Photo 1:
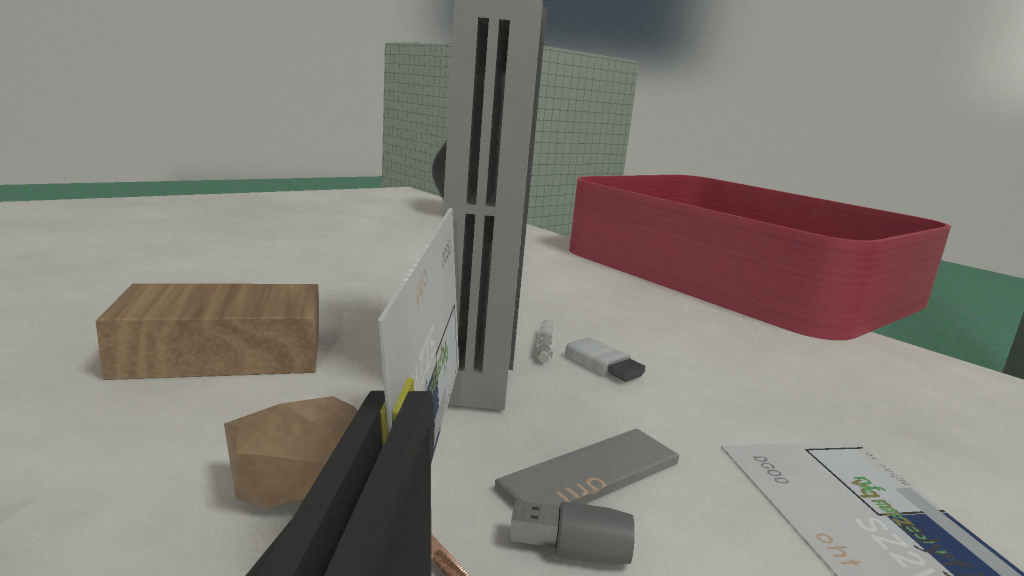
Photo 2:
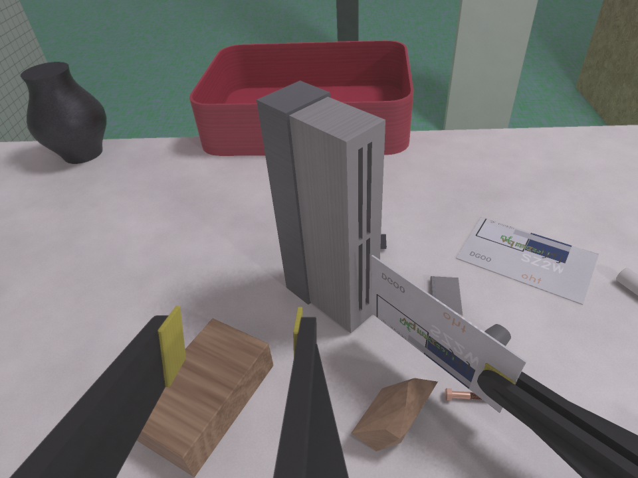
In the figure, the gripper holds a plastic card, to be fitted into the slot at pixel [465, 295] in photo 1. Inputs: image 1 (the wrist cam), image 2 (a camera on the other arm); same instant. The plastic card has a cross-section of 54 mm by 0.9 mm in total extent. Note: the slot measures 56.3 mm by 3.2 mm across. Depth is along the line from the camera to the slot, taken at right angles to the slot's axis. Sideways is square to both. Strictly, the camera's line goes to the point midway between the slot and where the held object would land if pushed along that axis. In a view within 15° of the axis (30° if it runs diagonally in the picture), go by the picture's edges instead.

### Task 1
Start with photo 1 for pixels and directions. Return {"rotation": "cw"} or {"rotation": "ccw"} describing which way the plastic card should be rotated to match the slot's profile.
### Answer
{"rotation": "cw"}
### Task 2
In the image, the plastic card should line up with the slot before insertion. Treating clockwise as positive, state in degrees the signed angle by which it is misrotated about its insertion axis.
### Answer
-5°
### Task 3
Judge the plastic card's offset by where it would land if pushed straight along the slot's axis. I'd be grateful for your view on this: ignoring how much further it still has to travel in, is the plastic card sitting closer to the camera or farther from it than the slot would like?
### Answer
closer
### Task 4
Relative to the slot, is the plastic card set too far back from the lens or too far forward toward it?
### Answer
Too far forward toward the lens, 4.2 mm.
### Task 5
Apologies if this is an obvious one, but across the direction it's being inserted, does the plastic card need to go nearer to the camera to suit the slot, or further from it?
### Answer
further
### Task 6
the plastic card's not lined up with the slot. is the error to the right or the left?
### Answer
to the left
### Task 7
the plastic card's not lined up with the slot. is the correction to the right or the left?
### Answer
to the right
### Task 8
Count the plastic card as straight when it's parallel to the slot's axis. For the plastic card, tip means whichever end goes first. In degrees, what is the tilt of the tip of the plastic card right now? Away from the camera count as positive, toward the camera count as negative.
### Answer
-3°
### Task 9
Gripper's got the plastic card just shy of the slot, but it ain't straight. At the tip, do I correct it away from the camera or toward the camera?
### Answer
Away
